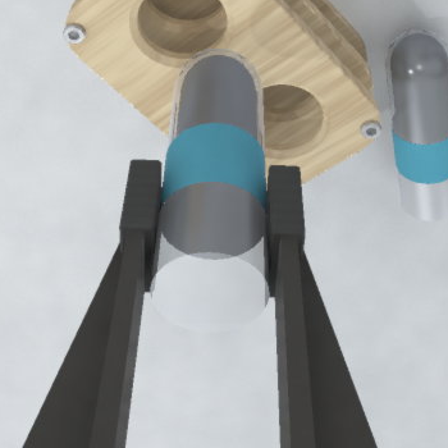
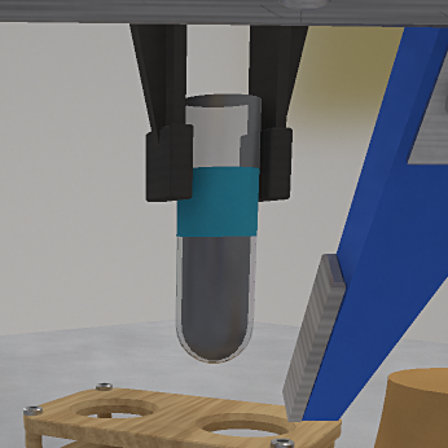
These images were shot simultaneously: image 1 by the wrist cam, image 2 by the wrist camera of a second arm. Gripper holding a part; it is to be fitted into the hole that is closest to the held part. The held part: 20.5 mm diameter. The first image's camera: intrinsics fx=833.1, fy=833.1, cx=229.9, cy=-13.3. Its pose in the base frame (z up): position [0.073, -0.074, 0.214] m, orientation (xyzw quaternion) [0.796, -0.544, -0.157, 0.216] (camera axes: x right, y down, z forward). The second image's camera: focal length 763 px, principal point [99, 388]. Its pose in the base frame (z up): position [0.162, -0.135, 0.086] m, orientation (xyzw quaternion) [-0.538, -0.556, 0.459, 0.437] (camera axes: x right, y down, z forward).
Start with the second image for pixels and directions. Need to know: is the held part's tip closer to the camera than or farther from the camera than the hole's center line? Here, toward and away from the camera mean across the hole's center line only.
Closer
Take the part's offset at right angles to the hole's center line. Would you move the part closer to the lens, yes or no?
No
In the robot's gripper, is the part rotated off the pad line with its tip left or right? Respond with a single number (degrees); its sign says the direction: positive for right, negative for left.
0
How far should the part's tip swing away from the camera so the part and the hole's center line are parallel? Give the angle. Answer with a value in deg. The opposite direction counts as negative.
0
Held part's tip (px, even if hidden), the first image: [219, 67]
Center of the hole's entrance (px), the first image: [181, 25]
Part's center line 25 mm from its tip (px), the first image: [216, 135]
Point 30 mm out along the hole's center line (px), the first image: [173, 98]
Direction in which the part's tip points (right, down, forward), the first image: [0.01, -0.51, 0.86]
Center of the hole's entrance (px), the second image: [245, 424]
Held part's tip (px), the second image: [213, 362]
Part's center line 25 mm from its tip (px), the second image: [215, 267]
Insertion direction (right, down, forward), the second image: [0.01, 0.98, 0.20]
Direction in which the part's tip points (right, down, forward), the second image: [0.01, 0.98, 0.20]
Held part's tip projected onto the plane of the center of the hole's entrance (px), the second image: [211, 427]
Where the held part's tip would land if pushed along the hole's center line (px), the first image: [221, 26]
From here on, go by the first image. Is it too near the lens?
Yes
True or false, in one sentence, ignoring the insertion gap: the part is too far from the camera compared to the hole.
False, it is not too far from the camera.
